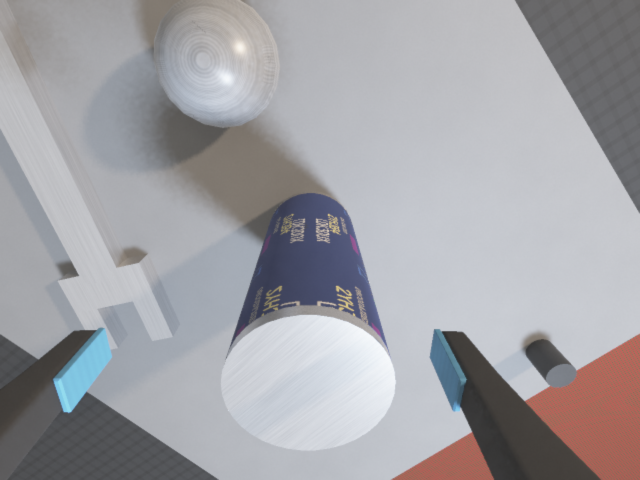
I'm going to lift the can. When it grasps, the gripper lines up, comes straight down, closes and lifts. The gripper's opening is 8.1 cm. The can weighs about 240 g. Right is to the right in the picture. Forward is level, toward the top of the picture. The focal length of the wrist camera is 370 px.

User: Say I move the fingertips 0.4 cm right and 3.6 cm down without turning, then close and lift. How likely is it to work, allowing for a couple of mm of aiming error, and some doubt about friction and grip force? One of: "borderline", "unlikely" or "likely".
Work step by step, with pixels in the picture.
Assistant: Open fingertips: (174, 274) and (411, 275)
Their height above the table: 10.8 cm
Way in: clear.
The fingers overlap it by 2.6 cm from their tips.
They meet a corner or a slope.
That's too steep for friction to hold.
Answer: unlikely

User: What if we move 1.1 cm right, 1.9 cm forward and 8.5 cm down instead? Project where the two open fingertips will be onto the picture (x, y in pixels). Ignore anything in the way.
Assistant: (221, 183) and (403, 185)
